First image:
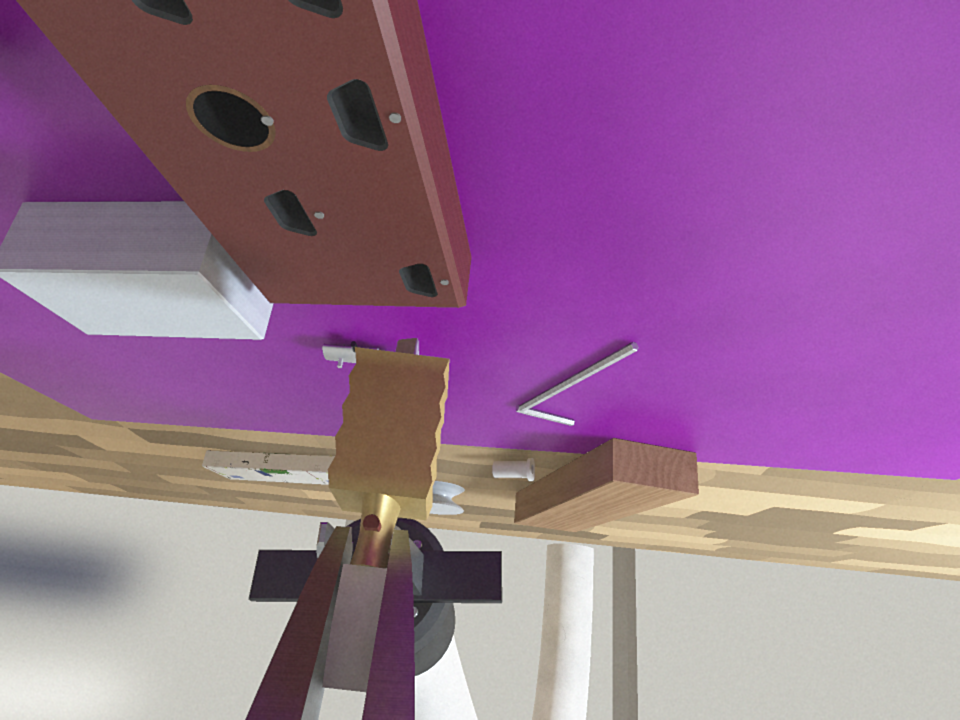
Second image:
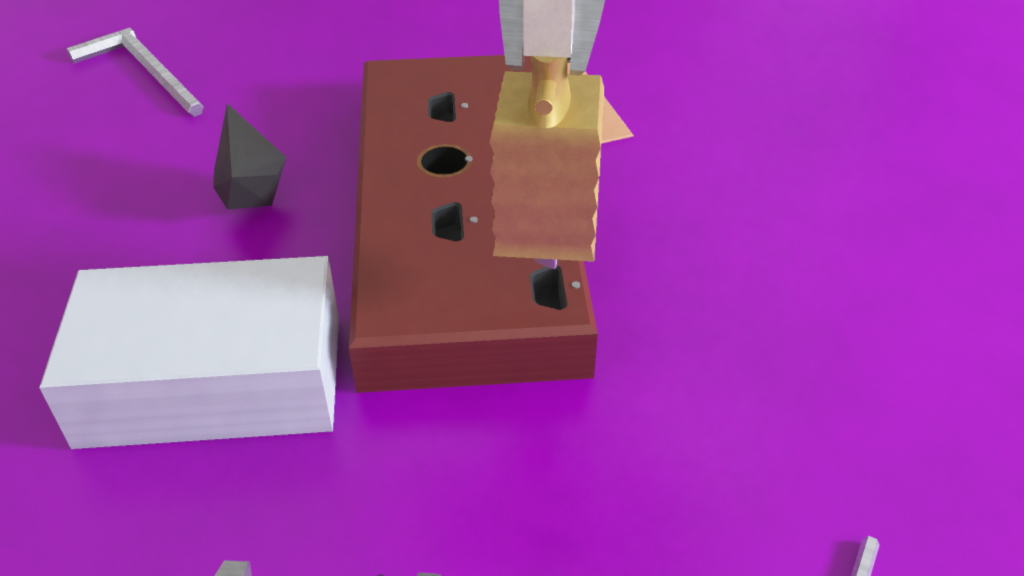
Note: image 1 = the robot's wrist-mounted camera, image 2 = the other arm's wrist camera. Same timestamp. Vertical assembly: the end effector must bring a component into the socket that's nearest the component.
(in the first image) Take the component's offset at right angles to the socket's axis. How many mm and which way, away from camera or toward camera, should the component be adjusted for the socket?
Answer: 5 mm toward the camera.
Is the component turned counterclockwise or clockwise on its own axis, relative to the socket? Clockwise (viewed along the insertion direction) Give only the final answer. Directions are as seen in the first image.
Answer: clockwise
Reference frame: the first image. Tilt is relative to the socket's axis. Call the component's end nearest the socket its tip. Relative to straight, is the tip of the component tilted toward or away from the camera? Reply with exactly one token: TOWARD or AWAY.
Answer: AWAY
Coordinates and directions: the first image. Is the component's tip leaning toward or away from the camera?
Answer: It's leaning away from the camera.
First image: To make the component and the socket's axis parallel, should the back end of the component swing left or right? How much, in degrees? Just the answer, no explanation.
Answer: right, 1 degree
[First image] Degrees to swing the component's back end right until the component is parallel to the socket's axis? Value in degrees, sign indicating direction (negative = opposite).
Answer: 1
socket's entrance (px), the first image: (418, 281)
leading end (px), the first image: (408, 348)
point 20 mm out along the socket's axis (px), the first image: (407, 352)
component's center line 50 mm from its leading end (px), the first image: (372, 556)
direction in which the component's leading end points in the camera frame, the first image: [0.10, -0.88, 0.46]
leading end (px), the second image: (546, 250)
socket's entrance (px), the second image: (547, 287)
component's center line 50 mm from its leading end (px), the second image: (550, 50)
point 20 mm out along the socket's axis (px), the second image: (549, 224)
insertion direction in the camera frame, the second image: [0.00, 0.72, 0.70]
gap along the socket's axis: 17 mm
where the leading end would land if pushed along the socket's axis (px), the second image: (544, 302)
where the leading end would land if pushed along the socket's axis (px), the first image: (417, 291)
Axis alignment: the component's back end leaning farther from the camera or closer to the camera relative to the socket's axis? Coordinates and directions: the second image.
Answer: farther
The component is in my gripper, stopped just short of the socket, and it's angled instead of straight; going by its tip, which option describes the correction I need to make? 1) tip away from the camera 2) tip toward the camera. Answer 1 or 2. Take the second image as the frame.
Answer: 1
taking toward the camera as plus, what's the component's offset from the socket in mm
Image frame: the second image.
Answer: +5 mm
